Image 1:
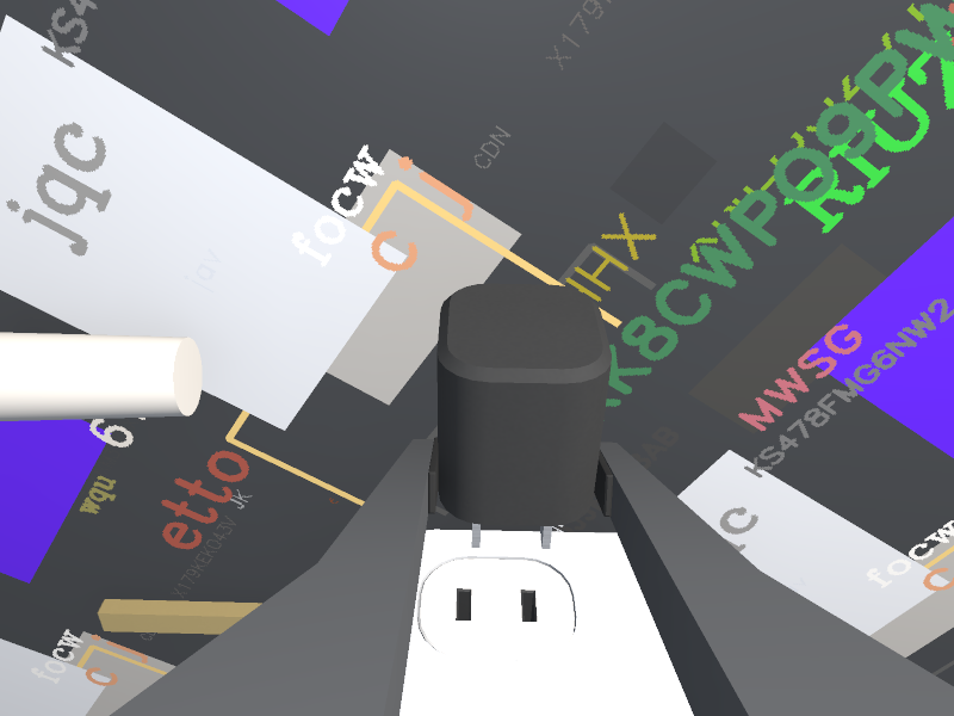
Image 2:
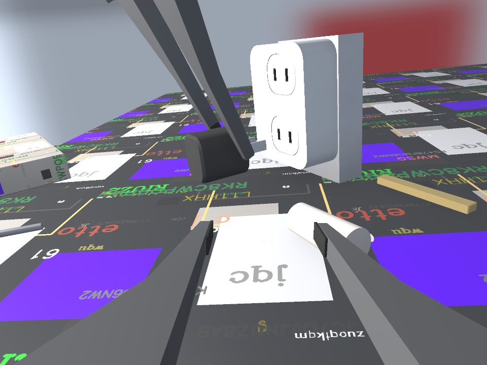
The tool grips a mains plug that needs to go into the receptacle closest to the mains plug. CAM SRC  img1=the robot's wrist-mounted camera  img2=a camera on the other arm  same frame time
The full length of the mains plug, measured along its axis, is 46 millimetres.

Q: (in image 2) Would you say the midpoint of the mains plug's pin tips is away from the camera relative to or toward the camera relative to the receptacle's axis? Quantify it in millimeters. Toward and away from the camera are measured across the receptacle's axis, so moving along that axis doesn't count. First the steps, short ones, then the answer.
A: Image 2: tip at [260, 143], receptacle at [284, 135]
Image 1: tip at [510, 536], receptacle at [496, 604]
Let g be the gap along the axis, d the offset away from image 2's camera, and s the offset downward in image 2
s ≈ 0.9 mm
In image 2 it looks 15.6 mm out along the axis: 0.84 g + 0.54 d = 15.6
In image 1 it looks 2.0 mm across the axis (right is positive): 0.94 d - 0.33 s = 2.0
Solving: g = 17.0 mm, d = 2.4 mm
Final answer: away, 2.4 mm

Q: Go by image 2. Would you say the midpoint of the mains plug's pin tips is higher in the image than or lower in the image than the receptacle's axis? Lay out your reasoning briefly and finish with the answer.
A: Tip at [260, 143], receptacle at [284, 135]
Gap along the axis ≈ 17.0 mm
Pushed straight in, it lands at [282, 137]
Its miss has a component of 1.4 px down in the image
Scale that way ≈ 1.54 px/mm
Offset = 1.4 / 1.54 = 0.9 mm
Final answer: lower
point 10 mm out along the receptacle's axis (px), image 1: [498, 569]
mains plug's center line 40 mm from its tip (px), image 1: [521, 356]
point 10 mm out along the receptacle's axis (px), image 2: [271, 138]
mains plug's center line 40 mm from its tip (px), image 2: [203, 156]
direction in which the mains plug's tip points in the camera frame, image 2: [0.87, -0.25, 0.43]
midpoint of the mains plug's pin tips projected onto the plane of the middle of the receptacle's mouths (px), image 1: [506, 598]

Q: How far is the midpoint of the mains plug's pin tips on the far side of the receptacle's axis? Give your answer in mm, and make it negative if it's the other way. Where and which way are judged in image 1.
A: 1.7

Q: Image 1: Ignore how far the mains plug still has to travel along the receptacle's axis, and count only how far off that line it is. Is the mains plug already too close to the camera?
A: No

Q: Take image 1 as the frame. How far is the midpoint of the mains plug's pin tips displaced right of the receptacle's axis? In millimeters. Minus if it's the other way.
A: 2.0

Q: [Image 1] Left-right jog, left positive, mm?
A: 2.0 mm
